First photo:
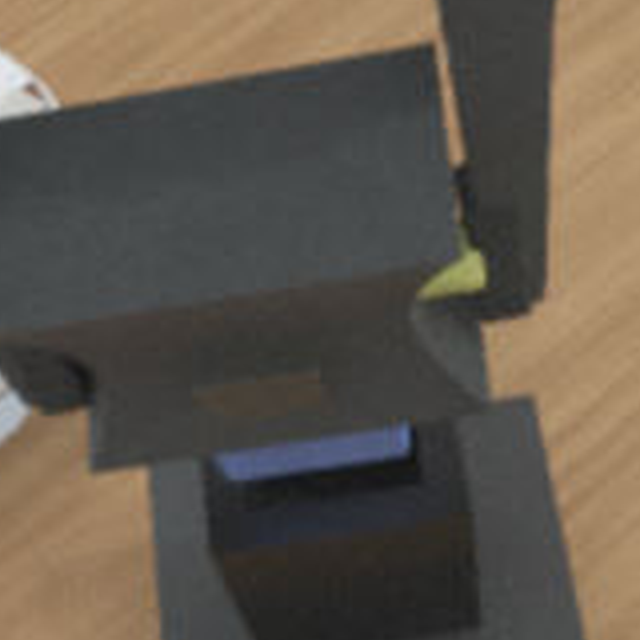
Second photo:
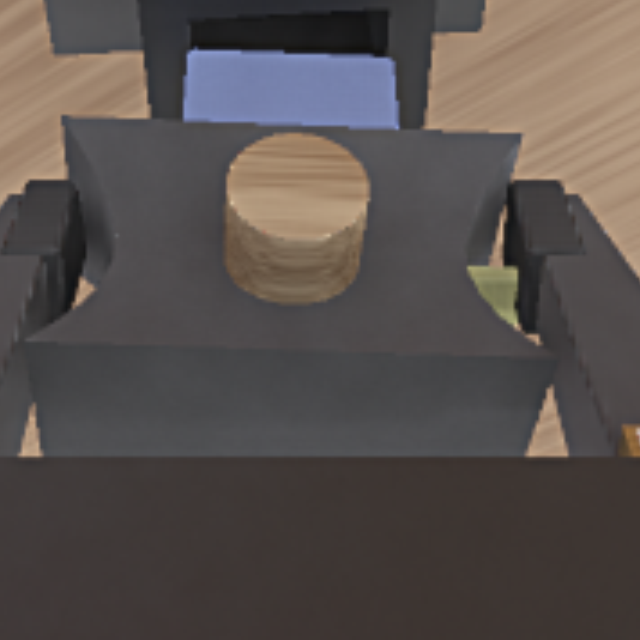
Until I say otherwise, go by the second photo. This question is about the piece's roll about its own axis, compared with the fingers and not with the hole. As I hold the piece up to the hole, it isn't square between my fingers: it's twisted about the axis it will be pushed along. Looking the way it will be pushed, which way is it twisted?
Clockwise

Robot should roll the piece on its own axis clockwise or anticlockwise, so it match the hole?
anticlockwise

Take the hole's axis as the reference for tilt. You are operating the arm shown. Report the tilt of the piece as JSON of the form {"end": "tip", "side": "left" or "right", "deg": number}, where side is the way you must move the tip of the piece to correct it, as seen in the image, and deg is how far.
{"end": "tip", "side": "left", "deg": 5}

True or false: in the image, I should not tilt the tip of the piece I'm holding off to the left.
False

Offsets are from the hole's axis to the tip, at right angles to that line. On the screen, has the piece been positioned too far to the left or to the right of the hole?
It has been positioned too far to the left.

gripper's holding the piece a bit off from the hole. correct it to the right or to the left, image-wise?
to the right

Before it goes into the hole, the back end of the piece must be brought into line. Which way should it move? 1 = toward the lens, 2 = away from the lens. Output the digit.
1

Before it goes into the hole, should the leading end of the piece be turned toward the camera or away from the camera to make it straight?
away
